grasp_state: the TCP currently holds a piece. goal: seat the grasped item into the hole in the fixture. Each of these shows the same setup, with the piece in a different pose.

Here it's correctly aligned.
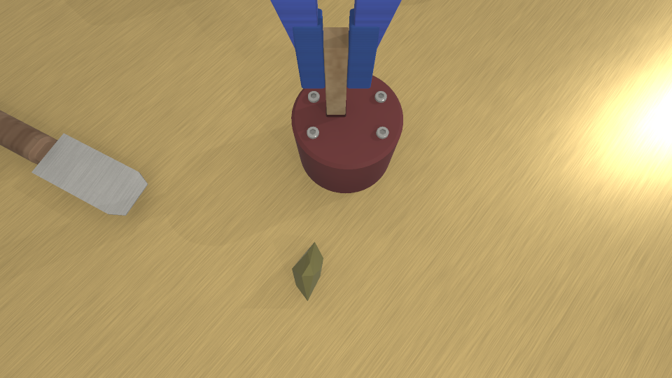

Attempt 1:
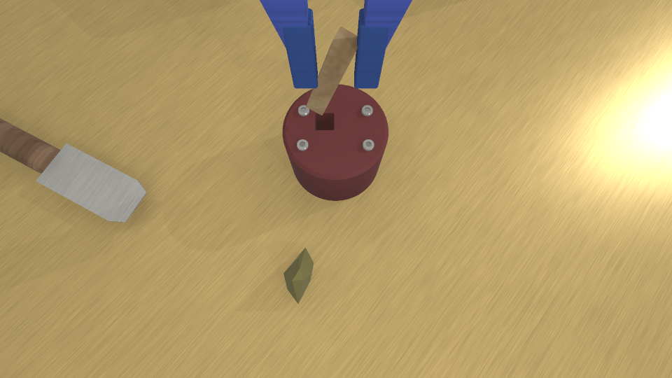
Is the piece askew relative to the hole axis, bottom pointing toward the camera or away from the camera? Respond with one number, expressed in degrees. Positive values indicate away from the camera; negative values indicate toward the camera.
3
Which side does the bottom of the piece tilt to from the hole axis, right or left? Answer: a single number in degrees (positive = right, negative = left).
-16
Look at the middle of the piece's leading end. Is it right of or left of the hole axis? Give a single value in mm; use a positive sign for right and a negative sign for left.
-2.6

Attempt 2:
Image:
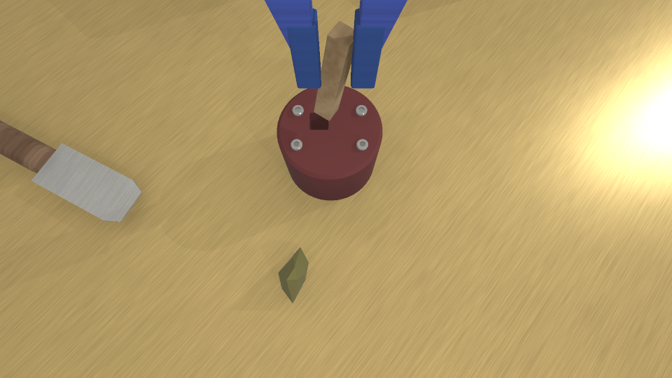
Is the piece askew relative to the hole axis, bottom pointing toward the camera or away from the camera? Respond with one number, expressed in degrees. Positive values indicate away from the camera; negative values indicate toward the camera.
-5
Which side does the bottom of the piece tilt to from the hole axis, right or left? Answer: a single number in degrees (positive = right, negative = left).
-10
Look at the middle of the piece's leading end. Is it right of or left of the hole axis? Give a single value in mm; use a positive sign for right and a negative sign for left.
3.7

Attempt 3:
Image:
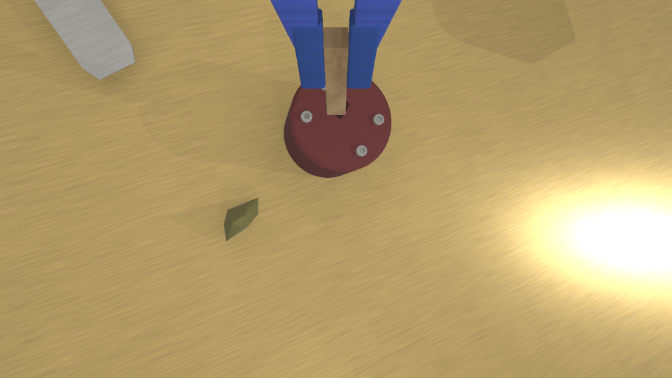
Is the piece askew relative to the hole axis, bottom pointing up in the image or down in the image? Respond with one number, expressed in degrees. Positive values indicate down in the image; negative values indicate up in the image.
14
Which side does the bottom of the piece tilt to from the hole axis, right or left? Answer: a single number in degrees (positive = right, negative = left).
13
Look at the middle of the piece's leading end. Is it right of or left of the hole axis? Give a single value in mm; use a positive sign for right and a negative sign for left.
-3.0

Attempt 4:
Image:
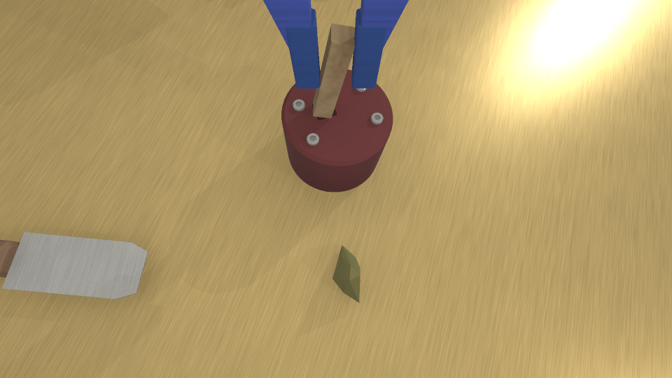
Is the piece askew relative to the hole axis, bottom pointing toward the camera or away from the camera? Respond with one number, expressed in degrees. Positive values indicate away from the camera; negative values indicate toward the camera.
-4
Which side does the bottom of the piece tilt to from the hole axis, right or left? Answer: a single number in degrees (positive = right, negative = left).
-8
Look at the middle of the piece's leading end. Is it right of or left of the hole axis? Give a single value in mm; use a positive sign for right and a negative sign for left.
-0.9

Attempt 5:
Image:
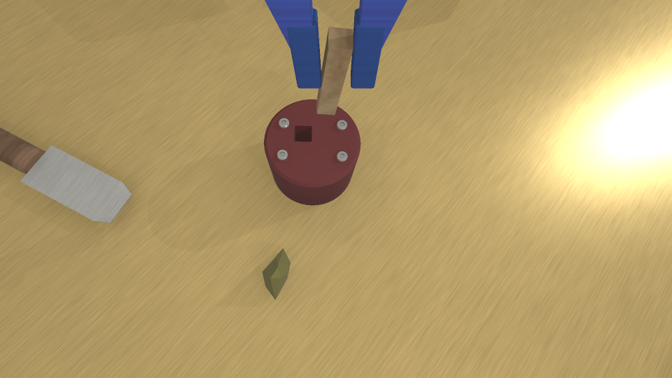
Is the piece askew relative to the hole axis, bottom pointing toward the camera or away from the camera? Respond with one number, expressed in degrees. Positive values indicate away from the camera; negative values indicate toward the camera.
0
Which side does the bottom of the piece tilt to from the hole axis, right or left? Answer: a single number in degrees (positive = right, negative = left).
-4
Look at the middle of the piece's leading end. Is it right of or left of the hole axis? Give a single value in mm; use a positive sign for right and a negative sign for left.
10.8
